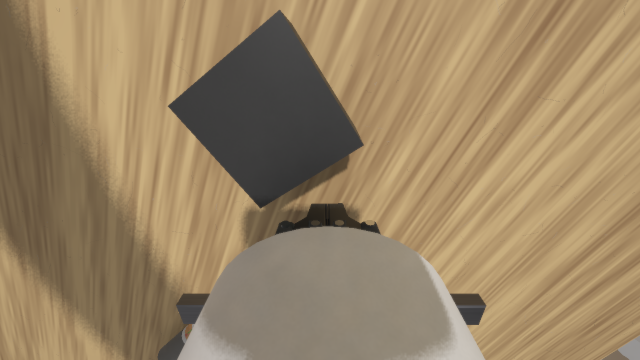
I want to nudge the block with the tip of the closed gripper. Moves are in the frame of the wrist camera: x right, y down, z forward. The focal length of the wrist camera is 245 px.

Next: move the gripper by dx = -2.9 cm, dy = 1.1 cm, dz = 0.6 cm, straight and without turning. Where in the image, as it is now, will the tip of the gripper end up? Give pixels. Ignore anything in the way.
(281, 233)

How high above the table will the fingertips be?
0.8 cm

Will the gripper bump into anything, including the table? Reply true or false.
false

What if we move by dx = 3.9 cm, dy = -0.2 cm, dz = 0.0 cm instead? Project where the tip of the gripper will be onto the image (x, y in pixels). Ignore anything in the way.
(391, 214)

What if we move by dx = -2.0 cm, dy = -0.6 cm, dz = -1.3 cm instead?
(291, 210)
